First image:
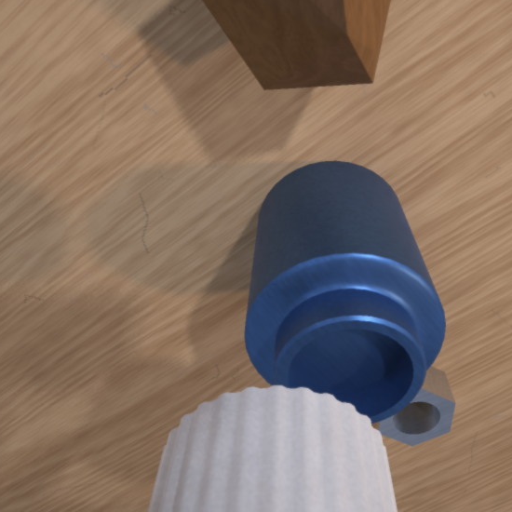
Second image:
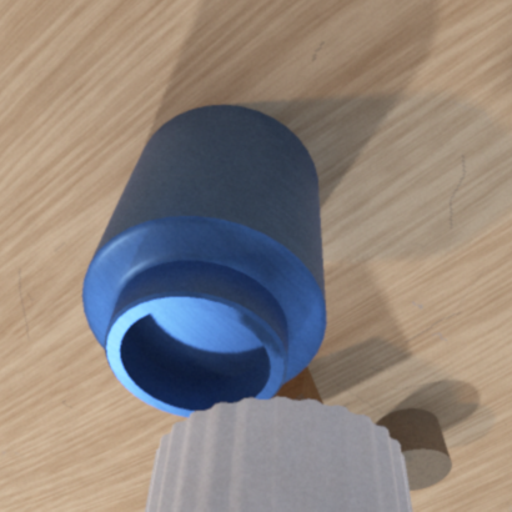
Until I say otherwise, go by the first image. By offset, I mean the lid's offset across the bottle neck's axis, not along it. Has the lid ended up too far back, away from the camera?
No
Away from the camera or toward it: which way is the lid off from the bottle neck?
toward
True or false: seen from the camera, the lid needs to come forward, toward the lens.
False
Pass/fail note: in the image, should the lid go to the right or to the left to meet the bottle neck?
To the right
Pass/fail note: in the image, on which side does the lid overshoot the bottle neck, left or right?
Left
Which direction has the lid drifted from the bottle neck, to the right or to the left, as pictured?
It has drifted to the left.
